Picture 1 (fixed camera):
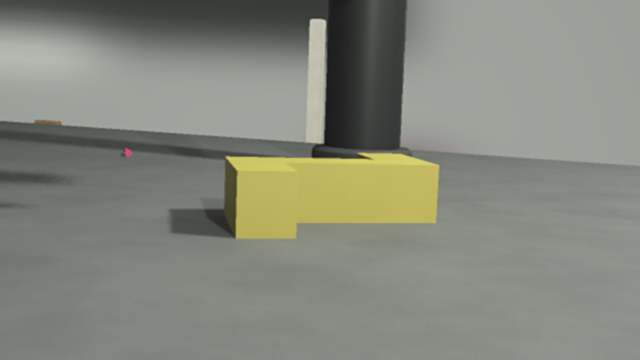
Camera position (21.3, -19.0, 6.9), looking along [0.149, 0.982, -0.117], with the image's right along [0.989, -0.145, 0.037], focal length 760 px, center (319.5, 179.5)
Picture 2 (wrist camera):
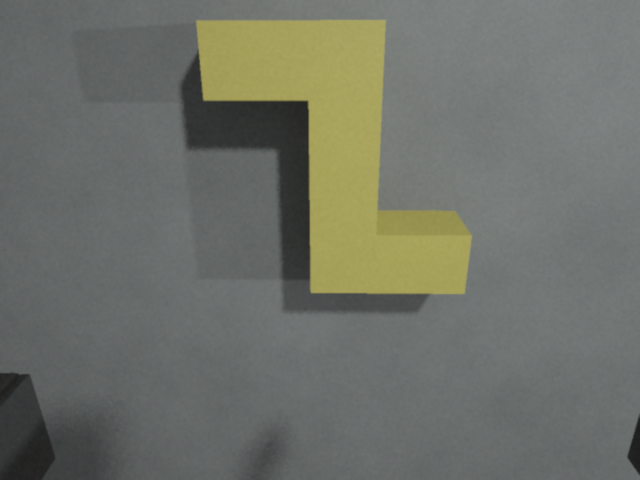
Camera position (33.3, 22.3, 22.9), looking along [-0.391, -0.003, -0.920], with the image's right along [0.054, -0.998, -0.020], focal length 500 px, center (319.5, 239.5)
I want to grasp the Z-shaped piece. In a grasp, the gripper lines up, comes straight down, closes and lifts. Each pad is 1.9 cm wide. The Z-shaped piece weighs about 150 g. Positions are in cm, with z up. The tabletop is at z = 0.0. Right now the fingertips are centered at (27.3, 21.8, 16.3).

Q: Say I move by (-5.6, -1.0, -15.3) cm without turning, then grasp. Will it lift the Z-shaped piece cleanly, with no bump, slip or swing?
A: No
